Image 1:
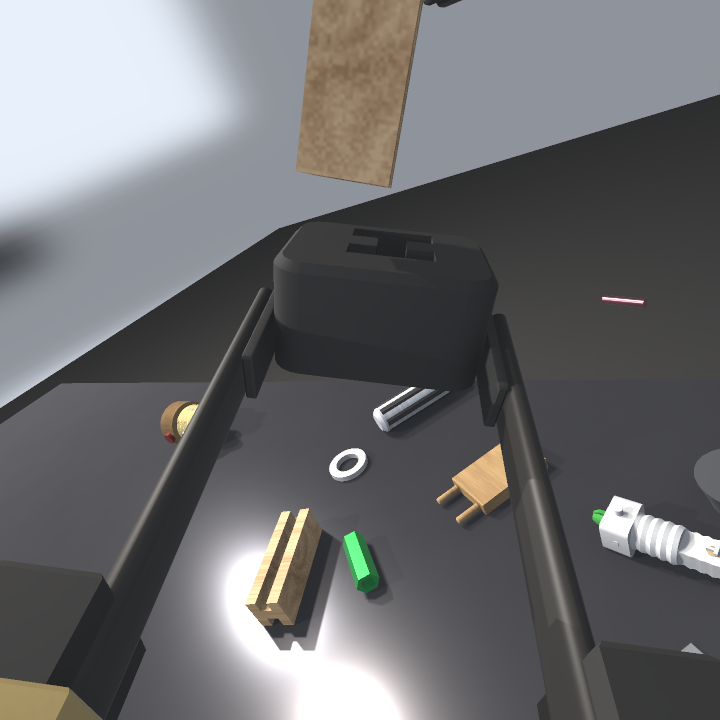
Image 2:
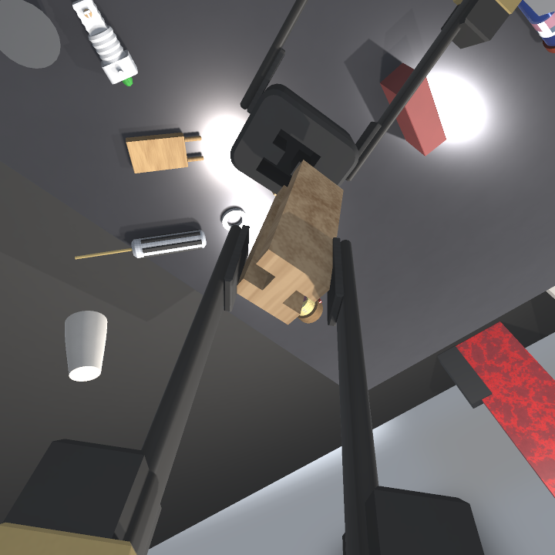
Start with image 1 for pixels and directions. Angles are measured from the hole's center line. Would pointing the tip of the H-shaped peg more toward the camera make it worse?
Yes
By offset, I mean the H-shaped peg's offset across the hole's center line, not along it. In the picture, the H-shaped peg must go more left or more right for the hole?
More right
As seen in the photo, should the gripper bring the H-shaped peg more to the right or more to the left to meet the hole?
It should bring it more to the right.
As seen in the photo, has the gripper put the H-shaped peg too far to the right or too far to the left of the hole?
It has put it too far to the left.
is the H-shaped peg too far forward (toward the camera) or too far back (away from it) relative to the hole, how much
too far back, 3 mm
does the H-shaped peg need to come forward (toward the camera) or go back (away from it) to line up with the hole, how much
forward, 3 mm
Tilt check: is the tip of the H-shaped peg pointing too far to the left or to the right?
left
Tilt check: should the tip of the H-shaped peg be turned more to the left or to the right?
right
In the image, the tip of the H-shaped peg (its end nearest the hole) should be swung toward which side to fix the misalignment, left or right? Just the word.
right
